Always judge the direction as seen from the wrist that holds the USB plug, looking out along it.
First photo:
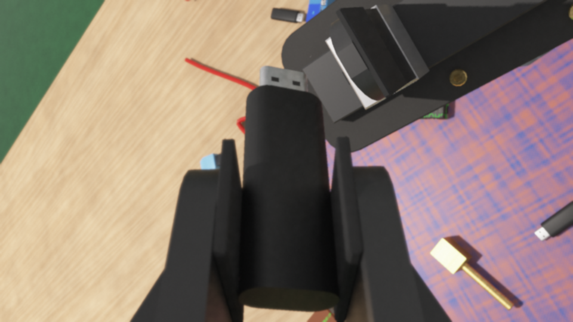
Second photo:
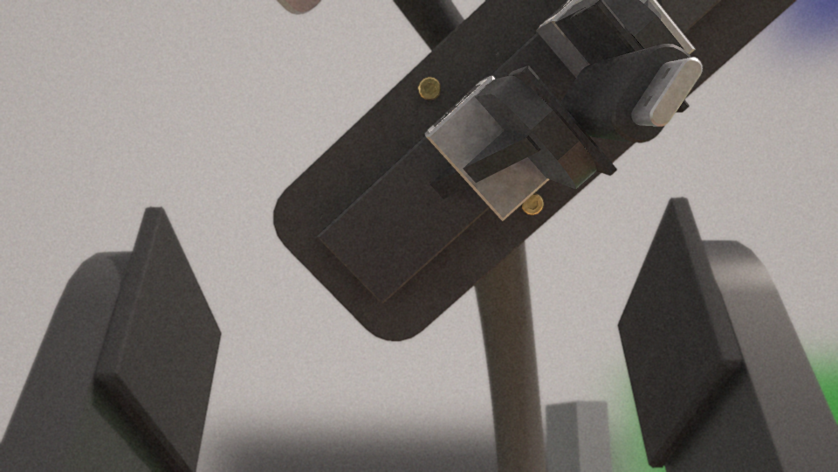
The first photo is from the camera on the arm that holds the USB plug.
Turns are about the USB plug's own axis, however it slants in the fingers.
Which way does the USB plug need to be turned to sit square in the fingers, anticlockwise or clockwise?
anticlockwise
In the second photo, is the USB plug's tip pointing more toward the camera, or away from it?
toward
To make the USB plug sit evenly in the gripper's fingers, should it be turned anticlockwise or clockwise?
anticlockwise
